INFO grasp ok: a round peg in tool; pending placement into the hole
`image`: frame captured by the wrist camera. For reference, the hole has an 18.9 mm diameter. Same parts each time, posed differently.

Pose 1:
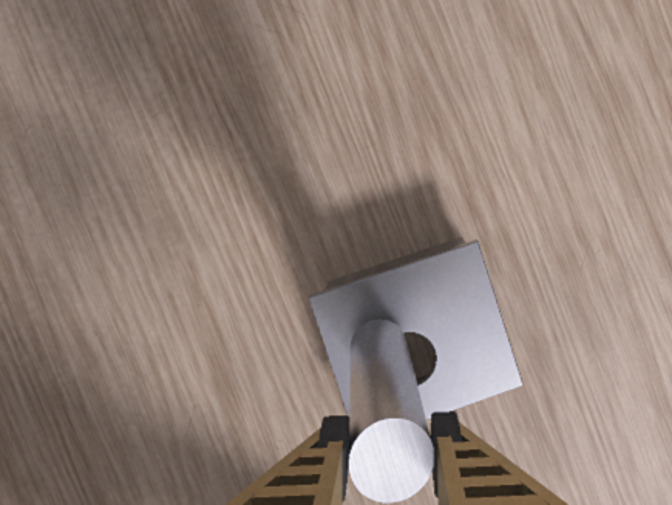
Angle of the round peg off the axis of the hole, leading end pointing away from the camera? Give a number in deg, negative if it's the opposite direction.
0
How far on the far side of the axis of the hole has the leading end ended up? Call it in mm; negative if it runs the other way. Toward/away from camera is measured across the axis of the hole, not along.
-5.3
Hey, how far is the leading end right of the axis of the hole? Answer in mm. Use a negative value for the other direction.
-10.1
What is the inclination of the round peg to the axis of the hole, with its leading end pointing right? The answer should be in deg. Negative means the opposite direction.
-4
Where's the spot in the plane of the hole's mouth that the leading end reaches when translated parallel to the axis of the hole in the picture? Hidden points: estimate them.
(378, 345)
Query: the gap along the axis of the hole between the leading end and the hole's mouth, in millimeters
1.9 mm

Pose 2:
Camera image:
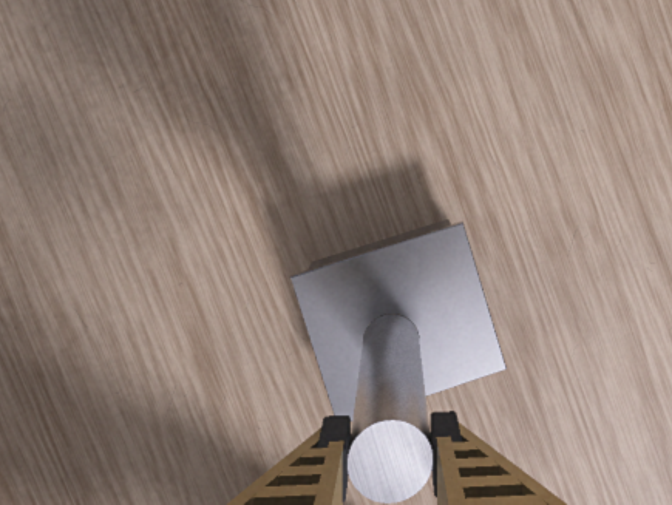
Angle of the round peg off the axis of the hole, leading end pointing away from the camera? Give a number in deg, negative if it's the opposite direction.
0
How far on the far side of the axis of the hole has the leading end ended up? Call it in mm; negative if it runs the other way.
0.0
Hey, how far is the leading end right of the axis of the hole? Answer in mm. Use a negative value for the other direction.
-0.1
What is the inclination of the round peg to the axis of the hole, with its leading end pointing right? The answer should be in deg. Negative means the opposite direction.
0
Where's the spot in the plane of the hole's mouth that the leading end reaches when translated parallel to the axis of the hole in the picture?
(391, 341)
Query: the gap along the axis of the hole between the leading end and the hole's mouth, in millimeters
0.2 mm

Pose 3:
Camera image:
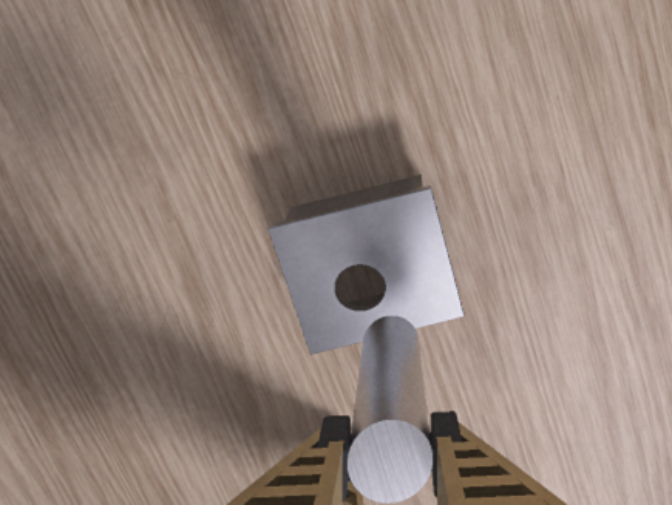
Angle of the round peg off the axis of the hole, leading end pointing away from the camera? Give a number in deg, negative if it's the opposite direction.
12
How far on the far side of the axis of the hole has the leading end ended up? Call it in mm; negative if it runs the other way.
6.7
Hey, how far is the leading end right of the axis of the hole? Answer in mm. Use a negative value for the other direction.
12.3
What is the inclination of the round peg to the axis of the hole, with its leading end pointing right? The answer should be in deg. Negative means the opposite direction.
0
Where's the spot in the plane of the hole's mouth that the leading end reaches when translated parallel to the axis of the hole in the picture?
(392, 306)
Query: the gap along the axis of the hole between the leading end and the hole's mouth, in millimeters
23.7 mm

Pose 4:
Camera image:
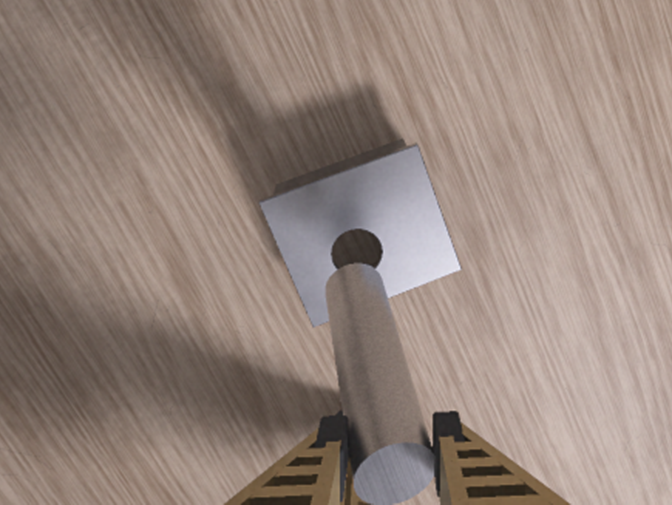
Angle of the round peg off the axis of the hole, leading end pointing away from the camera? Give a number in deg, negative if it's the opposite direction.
-11
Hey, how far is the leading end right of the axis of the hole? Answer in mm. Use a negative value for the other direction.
-2.0
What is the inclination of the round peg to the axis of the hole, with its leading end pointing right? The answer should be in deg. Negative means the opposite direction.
-5
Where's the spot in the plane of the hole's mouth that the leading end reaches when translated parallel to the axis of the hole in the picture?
(351, 253)
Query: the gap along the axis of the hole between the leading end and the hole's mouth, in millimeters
28.3 mm

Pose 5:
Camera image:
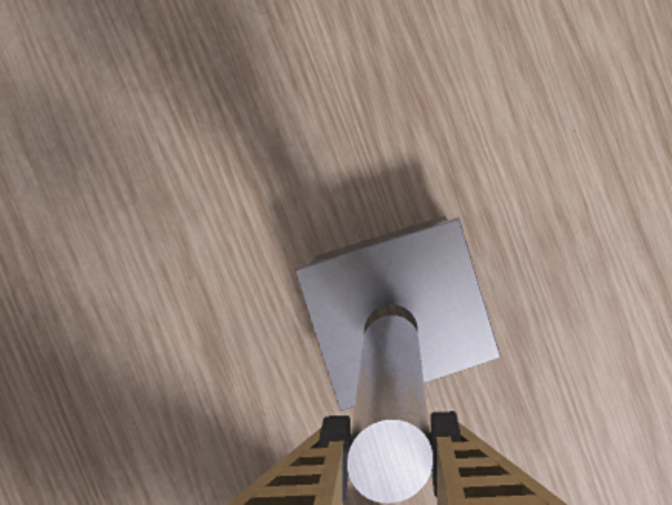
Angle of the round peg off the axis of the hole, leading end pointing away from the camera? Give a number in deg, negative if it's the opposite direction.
0
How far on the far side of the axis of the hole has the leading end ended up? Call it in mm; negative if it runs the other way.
0.0
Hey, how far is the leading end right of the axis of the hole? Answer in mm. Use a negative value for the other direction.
0.0
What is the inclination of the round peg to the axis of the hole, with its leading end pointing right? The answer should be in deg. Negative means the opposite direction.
0
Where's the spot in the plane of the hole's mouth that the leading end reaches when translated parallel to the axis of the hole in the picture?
(391, 331)
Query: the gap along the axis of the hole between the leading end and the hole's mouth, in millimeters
11.4 mm

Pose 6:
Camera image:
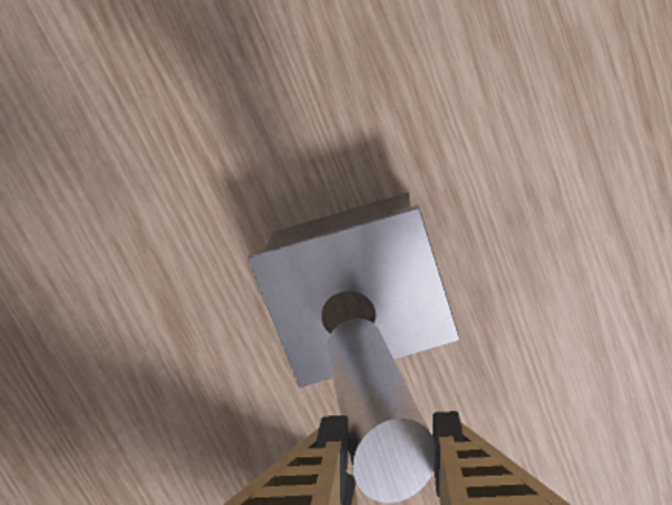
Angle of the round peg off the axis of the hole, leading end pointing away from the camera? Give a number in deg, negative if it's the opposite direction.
13
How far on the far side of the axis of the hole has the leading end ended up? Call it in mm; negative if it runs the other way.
3.9
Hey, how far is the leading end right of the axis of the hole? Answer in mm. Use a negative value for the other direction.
3.3
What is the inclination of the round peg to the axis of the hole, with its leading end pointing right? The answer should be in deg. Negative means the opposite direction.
-9
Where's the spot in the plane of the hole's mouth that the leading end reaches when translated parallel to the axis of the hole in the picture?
(357, 326)
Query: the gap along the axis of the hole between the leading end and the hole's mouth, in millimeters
12.1 mm

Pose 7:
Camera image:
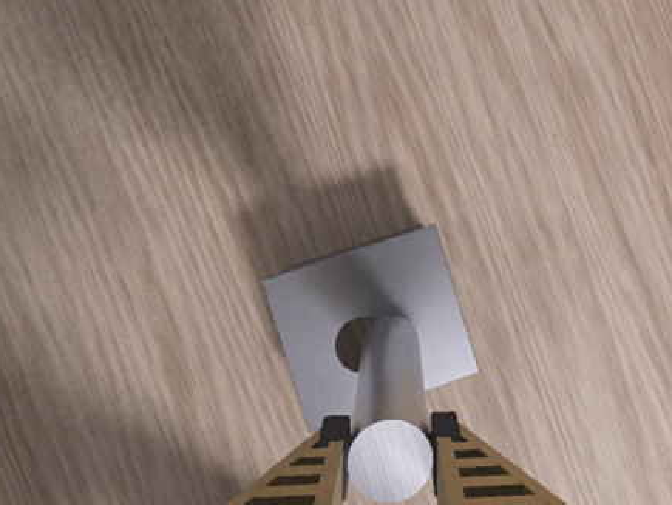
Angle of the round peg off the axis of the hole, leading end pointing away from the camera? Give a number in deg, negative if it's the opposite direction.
-3
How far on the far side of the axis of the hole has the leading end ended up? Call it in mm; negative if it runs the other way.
-0.3
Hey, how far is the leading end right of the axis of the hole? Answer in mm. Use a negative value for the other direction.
9.0
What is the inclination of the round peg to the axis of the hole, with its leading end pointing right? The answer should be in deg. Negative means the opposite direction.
1
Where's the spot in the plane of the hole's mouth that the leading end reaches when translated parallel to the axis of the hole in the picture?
(390, 342)
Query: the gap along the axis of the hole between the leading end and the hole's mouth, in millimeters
0.6 mm

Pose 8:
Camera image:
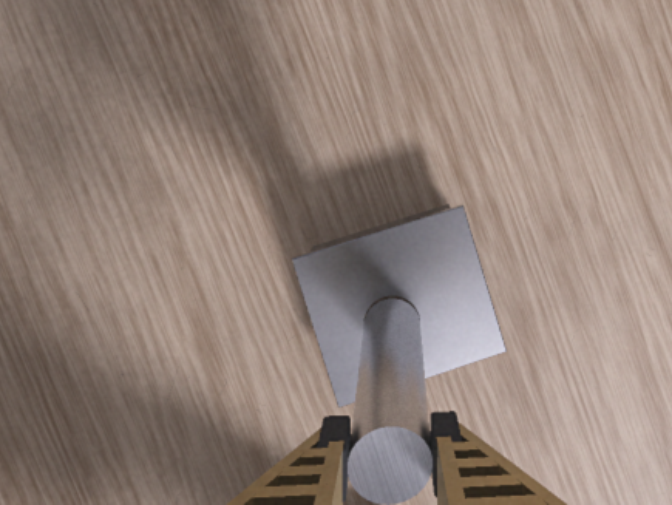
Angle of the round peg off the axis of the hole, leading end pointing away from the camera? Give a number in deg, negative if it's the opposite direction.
-6
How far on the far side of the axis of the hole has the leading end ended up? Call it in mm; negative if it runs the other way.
0.0
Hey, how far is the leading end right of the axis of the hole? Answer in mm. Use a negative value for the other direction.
0.0
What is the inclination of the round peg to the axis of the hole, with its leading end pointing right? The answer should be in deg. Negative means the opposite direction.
0
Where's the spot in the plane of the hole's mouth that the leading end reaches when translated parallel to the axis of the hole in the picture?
(392, 323)
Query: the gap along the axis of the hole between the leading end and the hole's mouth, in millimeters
1.9 mm
